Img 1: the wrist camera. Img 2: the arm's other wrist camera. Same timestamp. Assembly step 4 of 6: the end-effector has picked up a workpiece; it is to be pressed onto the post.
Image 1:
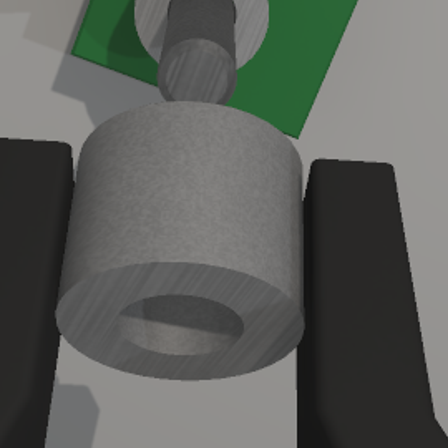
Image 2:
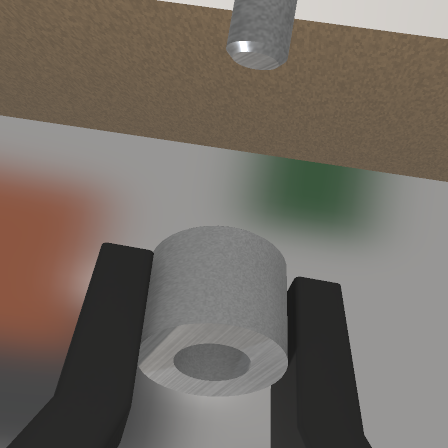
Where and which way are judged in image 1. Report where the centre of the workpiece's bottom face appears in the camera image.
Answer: (191, 169)
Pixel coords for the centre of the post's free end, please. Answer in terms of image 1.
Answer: (196, 80)
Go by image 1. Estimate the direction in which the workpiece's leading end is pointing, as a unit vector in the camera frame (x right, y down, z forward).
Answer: [0.01, -0.77, 0.64]
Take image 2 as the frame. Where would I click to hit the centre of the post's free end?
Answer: (255, 61)
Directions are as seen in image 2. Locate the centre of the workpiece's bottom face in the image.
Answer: (218, 268)
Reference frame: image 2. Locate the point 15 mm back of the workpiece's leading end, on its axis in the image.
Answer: (213, 344)
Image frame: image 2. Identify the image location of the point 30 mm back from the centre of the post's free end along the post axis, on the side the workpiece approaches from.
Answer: (227, 226)
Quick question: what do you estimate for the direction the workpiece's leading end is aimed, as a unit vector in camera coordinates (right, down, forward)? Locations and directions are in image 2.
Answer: [0.01, -0.77, 0.64]
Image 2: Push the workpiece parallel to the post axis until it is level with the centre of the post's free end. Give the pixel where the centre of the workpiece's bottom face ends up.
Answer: (254, 62)
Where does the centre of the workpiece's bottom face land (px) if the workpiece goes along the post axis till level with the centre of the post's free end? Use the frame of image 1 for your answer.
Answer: (198, 75)
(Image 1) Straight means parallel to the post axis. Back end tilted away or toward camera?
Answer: away
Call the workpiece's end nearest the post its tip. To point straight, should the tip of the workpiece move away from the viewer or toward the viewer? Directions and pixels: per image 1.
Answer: away
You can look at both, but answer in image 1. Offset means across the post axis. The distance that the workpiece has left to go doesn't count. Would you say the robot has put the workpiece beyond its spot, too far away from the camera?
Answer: No
